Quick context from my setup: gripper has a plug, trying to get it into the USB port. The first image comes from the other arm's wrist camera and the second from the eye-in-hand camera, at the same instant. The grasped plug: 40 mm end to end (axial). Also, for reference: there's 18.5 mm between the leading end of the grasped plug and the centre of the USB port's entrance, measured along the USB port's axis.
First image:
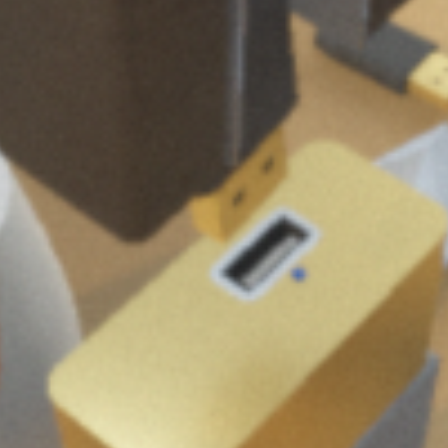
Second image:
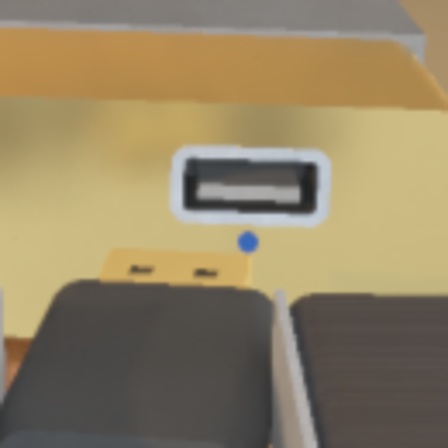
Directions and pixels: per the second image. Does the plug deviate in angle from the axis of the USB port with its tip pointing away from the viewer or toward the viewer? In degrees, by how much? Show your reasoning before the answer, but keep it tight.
Tip at x=180, y=275
30 mm back along its center line: x=137, y=420
If it were straight, that would be at x=193, y=423
The difference has a component of 10.5 px toward the viewer
At about 13.9 px/mm, that's 10.5 / 13.9 = 0.8 mm
Its back end leans asin(0.8 / 30) = 2° that way, so its tip points away from the viewer
=> 2° away

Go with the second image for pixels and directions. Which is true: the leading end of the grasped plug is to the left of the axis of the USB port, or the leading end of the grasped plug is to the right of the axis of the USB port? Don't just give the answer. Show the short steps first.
Tip at x=180, y=275, USB port at x=250, y=186
Gap along the axis ≈ 18.5 mm
Pushed straight in, it lands at x=174, y=209
Its miss has a component of 78.5 px to the left
Scale that way ≈ 10.58 px/mm
Offset = 78.5 / 10.58 = 7.4 mm
=> left
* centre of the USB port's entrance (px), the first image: x=265, y=253
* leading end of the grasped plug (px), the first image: x=242, y=201
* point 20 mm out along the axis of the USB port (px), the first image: x=265, y=146
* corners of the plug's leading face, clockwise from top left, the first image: x=259, y=157, x=290, y=175, x=224, y=247, x=193, y=228
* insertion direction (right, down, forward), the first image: [0.03, 0.69, 0.72]
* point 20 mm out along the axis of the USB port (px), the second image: x=266, y=254
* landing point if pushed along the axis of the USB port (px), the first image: x=245, y=298

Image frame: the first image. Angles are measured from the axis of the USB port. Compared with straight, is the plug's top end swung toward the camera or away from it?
The top end is swung toward the camera.

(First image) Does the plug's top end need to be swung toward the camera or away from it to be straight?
The top end needs to be swung away from the camera.
